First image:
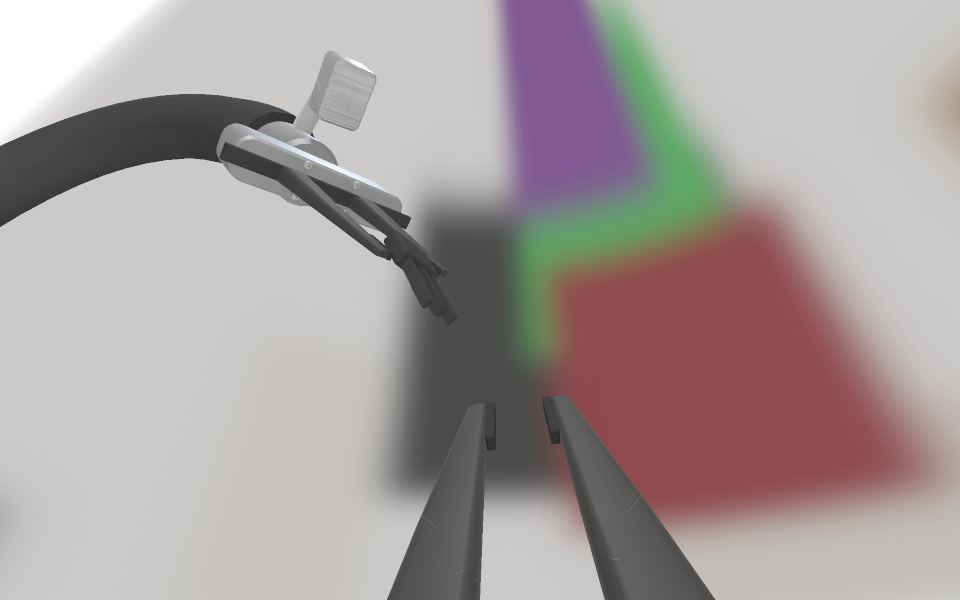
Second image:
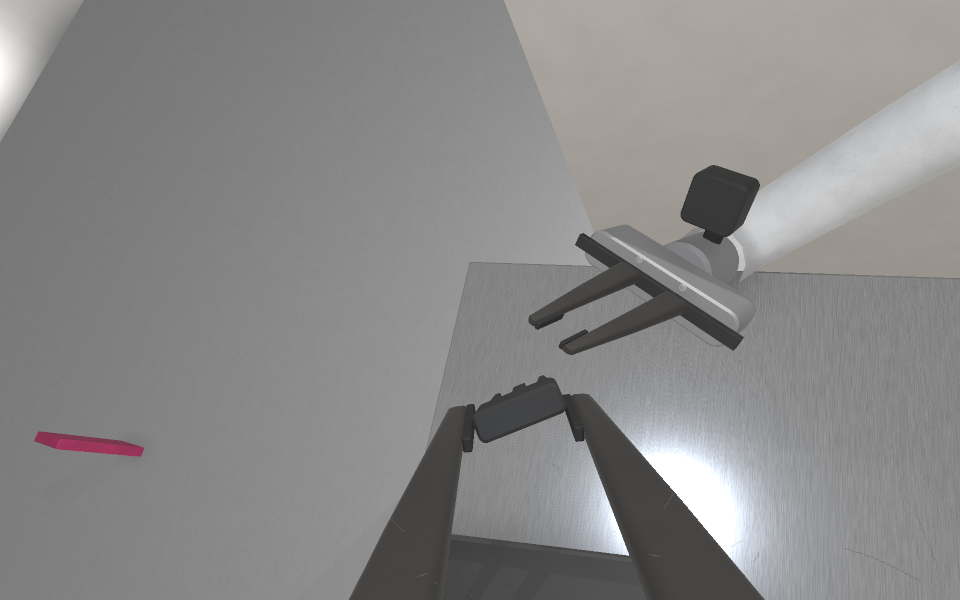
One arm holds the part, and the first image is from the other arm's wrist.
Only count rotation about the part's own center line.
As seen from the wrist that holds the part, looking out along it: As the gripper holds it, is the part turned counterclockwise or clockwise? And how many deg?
Counterclockwise, 16°
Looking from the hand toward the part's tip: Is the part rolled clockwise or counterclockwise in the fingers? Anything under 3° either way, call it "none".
Counterclockwise
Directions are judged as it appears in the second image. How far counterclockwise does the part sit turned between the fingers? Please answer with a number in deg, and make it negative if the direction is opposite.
16
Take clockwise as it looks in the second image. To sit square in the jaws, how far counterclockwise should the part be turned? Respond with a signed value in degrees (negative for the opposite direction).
-16
